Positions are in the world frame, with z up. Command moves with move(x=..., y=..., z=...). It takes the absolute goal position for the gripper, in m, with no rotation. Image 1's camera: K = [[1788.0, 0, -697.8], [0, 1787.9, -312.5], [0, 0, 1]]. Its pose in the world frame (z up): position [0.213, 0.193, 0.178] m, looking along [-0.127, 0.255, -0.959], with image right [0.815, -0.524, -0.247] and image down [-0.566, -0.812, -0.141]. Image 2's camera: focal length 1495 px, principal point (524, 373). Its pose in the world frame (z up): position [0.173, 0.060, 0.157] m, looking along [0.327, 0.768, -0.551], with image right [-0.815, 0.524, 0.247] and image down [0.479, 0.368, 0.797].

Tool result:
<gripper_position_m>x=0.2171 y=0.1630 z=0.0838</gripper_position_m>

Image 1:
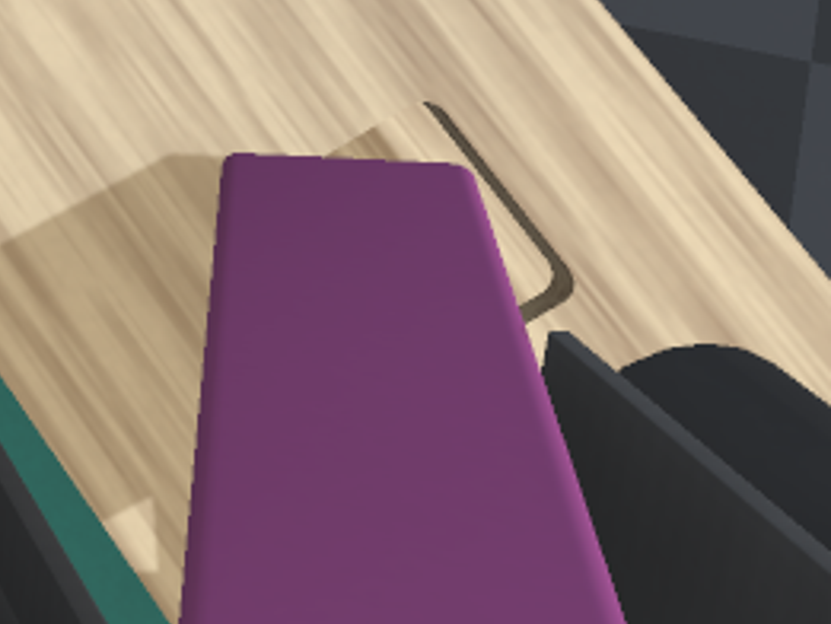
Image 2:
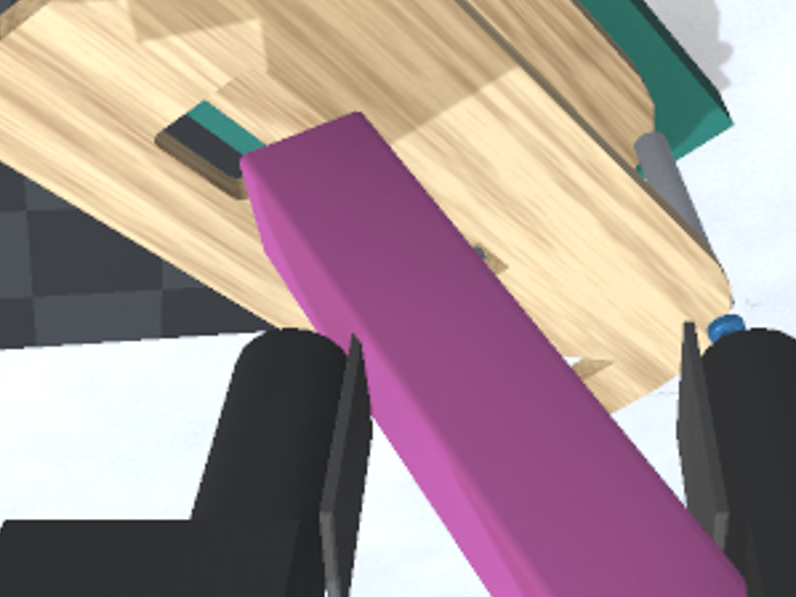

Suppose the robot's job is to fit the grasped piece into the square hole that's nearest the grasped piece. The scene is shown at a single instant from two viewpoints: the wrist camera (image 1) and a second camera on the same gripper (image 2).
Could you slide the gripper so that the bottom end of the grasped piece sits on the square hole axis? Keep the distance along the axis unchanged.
move(x=0.2217, y=0.1601, z=0.0838)
